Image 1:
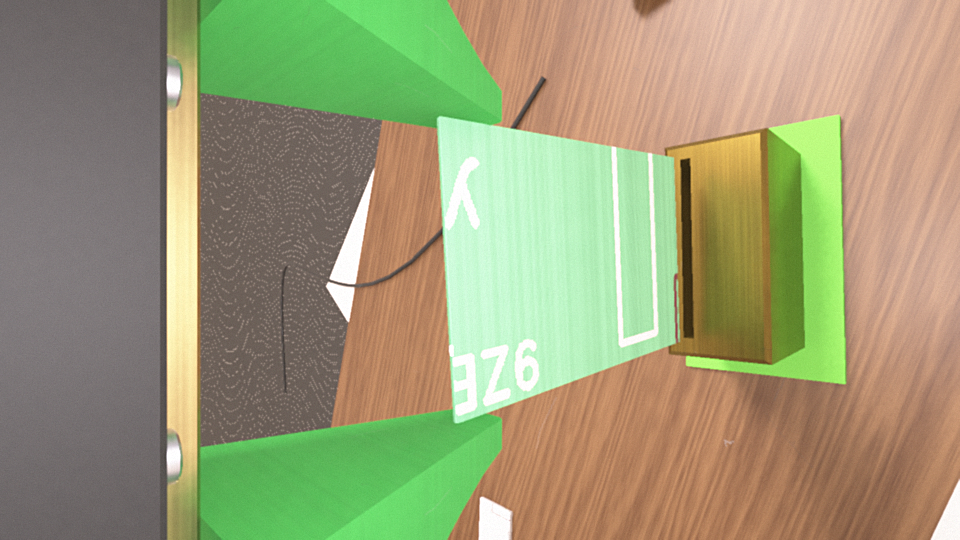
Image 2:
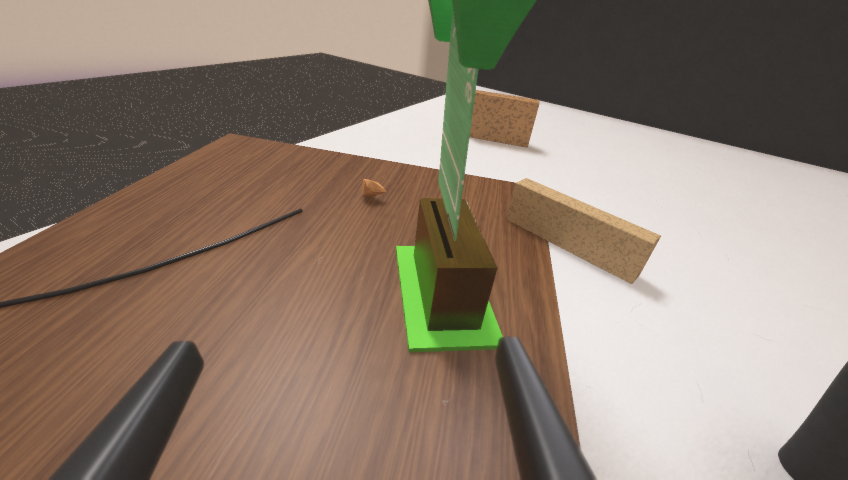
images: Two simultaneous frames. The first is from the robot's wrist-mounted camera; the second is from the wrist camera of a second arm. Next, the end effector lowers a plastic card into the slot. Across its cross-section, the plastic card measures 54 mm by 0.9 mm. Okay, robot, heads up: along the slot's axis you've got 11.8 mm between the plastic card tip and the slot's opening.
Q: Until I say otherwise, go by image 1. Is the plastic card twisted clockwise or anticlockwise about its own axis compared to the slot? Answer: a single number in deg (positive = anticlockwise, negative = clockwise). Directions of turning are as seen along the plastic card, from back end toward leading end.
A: -1

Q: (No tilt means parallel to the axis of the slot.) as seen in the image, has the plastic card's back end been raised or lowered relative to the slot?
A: it's been lowered.

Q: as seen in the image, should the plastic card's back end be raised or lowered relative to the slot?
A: it should be raised.

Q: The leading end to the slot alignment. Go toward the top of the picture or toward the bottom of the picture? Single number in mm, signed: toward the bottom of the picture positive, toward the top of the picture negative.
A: -1.0

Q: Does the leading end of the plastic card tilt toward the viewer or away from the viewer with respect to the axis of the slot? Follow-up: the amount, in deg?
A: toward, 3 degrees

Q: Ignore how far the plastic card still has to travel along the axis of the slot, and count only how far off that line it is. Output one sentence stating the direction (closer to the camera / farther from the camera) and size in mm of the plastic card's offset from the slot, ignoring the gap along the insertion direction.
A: The plastic card is 1.3 mm closer to the camera.
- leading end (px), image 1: [675, 250]
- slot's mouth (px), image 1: [686, 248]
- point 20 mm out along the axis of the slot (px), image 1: [659, 245]
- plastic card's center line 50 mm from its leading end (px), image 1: [571, 260]
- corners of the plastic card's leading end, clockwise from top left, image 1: [671, 162], [674, 162], [679, 336], [676, 336]
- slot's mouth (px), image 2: [440, 226]
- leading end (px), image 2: [446, 208]
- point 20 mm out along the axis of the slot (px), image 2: [445, 193]
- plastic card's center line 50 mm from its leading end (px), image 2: [455, 115]
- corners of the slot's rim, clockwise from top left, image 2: [430, 201], [435, 201], [453, 257], [447, 257]
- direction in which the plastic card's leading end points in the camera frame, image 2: [-0.04, 0.78, 0.63]
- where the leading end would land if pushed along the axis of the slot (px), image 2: [443, 227]
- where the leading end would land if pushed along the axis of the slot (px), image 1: [690, 251]
